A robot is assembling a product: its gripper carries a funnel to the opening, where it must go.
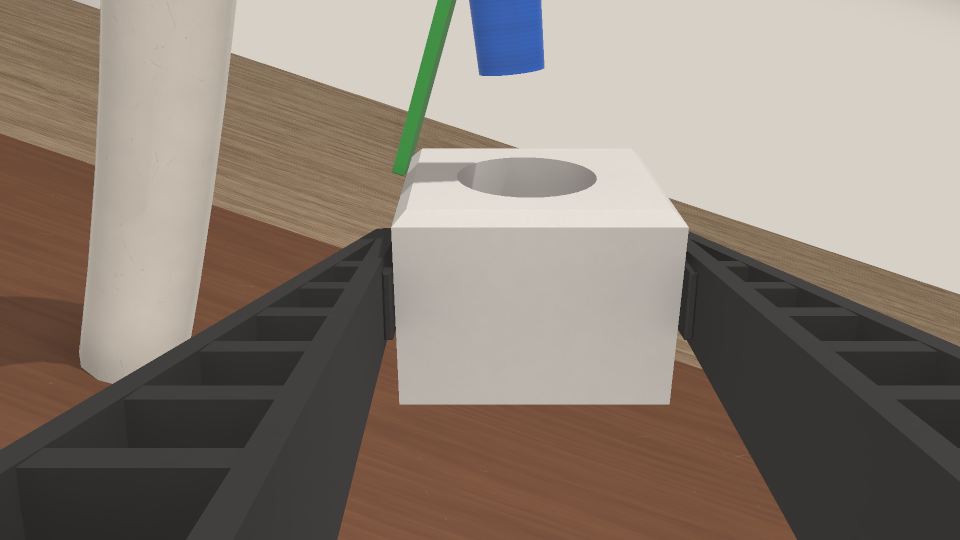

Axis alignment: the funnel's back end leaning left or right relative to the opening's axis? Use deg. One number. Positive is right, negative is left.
-6

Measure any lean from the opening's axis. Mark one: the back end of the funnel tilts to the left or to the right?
left

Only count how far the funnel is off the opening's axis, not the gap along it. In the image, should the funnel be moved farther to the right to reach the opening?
Yes

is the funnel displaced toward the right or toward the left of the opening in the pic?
toward the left

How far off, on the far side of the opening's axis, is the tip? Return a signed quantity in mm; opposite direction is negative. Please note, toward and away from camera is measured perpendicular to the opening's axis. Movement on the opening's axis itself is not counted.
4.0

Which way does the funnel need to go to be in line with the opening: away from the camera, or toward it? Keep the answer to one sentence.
It needs to go toward the camera.

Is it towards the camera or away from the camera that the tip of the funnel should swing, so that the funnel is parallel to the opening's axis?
away

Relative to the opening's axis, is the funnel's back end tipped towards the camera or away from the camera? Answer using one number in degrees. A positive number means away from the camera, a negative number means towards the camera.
3

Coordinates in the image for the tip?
(511, 71)

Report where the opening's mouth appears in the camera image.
(526, 175)

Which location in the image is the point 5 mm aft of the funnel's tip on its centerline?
(508, 37)

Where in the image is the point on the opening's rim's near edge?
(526, 197)

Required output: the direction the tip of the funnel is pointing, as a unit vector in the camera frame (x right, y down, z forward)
[0.11, 0.93, 0.34]

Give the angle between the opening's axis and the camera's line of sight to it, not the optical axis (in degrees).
73

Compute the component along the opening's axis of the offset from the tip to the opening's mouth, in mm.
15.6

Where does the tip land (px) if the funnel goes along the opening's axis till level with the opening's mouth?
(510, 168)
